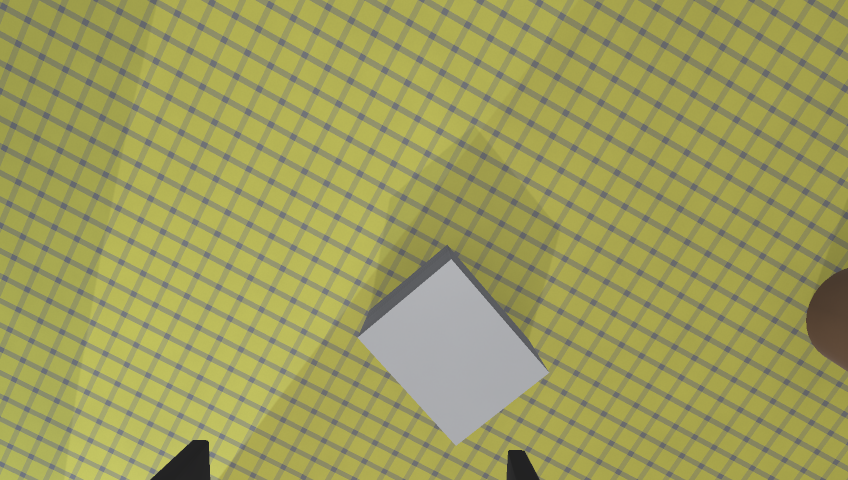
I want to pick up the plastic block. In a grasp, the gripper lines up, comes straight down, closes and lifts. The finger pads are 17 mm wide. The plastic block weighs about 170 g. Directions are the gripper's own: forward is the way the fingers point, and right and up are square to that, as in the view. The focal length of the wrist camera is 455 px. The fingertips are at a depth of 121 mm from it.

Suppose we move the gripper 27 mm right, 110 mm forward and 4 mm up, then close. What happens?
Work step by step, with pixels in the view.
Open fingertips: (366, 323) and (522, 328)
Their height above the table: 28 mm
Way in: a finger hits the plastic block at (530, 357).
Answer: A finger hits the plastic block on the way in.

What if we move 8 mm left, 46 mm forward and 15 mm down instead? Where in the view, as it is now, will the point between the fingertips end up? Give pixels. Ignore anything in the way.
(356, 430)

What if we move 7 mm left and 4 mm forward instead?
(334, 464)

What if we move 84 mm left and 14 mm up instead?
(41, 416)

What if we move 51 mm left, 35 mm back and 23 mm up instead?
(54, 470)

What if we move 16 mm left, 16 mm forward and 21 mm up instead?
(313, 372)
